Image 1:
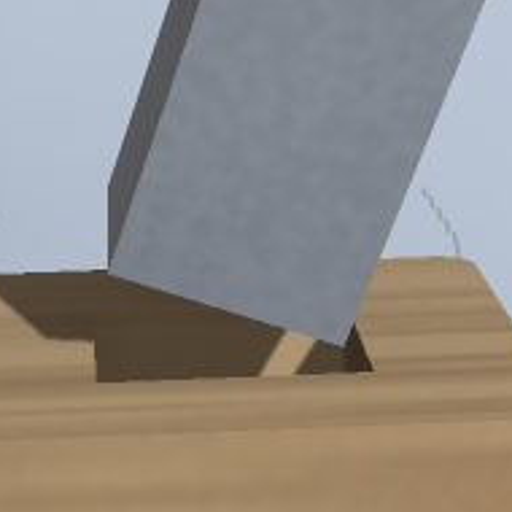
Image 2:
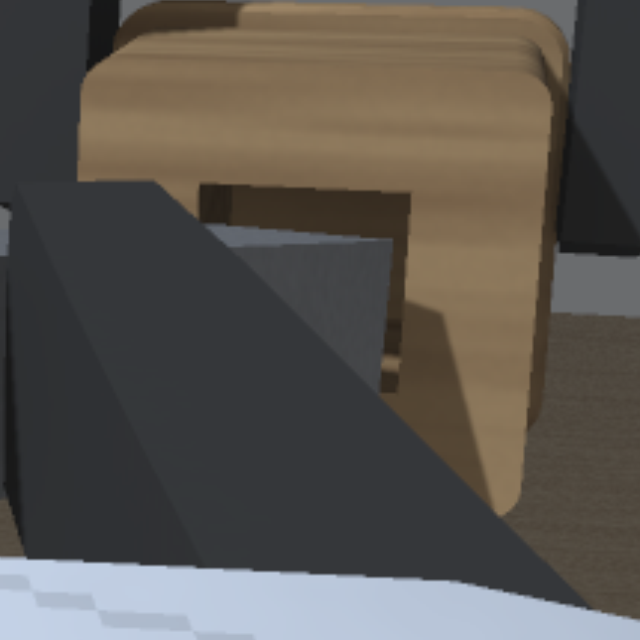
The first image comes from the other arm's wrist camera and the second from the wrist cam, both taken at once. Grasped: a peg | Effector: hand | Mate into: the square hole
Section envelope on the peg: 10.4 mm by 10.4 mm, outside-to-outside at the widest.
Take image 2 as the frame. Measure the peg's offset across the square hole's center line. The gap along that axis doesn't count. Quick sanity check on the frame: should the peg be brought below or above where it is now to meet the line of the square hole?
Above

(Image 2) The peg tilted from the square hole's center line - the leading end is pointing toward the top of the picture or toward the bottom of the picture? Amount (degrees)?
down, 7°

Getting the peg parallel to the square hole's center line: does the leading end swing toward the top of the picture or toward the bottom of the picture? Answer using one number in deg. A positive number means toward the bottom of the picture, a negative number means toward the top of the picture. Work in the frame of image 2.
-7

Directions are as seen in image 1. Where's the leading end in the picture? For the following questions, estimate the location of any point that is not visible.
(221, 264)

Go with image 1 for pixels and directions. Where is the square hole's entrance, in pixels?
(226, 338)

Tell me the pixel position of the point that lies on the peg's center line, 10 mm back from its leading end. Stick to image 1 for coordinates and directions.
(302, 44)

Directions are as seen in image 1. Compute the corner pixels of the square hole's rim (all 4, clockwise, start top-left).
(92, 308), (343, 298), (374, 371), (95, 383)

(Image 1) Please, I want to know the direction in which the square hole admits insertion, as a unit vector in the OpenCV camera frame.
[0.03, 0.89, 0.44]

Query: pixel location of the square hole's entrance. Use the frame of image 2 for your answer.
(297, 287)

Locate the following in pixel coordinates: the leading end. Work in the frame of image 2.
(293, 325)

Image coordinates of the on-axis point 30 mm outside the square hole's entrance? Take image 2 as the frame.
(249, 406)

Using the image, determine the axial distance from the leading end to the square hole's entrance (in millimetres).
3 mm

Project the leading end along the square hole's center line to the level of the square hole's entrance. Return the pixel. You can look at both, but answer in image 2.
(297, 315)

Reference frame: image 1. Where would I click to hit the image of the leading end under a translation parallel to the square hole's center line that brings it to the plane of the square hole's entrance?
(222, 328)
